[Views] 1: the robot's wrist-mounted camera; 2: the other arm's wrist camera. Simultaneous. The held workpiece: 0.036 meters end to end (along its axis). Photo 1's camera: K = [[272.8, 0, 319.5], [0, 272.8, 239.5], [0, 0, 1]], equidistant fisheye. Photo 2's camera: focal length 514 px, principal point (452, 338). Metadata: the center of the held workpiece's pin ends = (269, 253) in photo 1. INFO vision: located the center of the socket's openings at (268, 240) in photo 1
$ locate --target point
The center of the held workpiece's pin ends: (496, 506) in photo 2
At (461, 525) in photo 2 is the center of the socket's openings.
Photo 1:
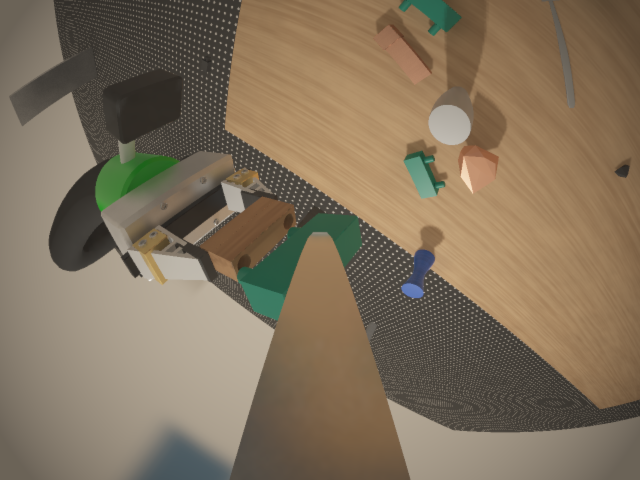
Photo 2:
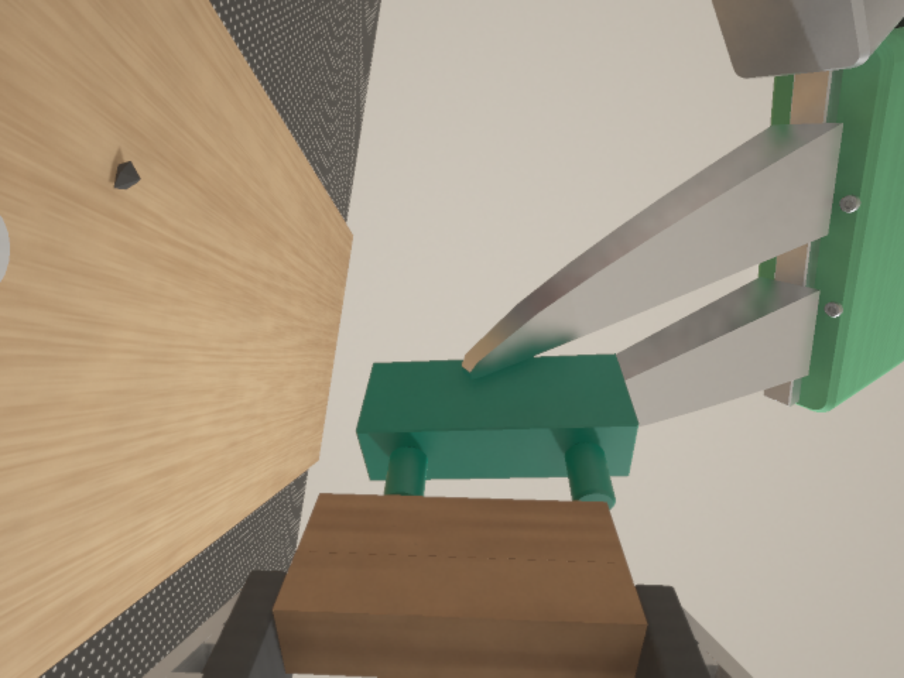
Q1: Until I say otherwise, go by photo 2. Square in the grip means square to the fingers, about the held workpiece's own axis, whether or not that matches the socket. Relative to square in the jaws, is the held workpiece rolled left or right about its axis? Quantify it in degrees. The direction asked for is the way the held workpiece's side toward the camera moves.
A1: right, 6°
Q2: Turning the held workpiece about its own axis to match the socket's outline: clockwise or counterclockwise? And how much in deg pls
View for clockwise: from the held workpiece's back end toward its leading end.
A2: counterclockwise, 5°
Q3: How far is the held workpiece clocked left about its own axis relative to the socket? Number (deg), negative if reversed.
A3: 5
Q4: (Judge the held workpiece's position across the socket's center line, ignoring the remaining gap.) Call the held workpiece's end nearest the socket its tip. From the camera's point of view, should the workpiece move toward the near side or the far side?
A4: Toward the near side.
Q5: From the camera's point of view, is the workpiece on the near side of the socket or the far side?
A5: The far side.
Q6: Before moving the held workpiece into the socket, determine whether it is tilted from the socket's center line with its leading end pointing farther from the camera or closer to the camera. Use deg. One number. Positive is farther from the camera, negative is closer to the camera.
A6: 13
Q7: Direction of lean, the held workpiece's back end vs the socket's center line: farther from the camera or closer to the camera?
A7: closer
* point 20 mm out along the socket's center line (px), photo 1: (299, 252)
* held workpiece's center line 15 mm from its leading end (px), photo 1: (292, 257)
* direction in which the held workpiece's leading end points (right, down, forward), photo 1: [-0.83, -0.11, 0.55]
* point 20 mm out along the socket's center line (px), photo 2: (463, 457)
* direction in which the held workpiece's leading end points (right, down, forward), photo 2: [-0.04, 0.60, -0.80]
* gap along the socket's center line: 6.0 mm
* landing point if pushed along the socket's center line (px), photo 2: (498, 529)
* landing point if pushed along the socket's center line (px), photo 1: (260, 249)
